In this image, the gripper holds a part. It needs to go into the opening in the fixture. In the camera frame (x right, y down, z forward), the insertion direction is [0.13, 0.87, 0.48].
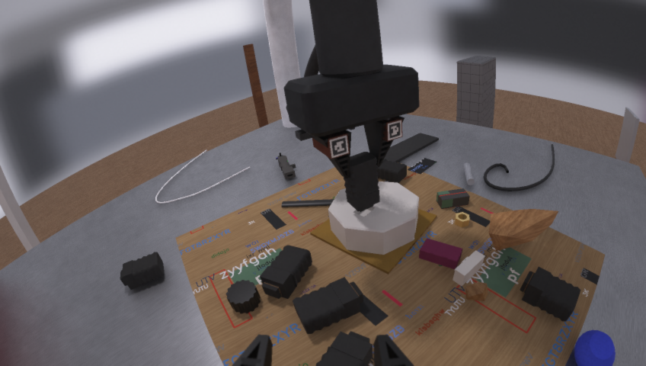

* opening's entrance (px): x=364, y=209
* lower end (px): x=363, y=206
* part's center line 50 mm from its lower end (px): x=359, y=162
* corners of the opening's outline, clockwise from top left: x=353, y=212, x=364, y=203, x=374, y=207, x=364, y=216
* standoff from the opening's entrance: 0.74 cm
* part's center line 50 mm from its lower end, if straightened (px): x=360, y=161
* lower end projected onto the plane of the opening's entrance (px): x=364, y=212
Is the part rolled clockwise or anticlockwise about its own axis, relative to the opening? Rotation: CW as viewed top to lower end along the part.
clockwise
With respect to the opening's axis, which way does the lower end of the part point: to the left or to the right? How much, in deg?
right, 1°
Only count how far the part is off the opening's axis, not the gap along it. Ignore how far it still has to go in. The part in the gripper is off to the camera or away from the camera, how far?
To the camera, 4.7 mm.
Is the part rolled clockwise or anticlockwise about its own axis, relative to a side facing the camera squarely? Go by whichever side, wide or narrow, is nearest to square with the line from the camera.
anticlockwise
